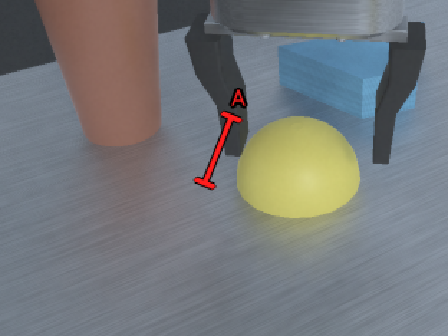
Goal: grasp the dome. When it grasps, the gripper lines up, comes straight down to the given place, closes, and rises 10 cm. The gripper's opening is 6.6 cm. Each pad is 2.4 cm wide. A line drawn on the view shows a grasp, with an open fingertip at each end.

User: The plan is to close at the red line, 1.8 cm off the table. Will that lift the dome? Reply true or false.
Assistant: false
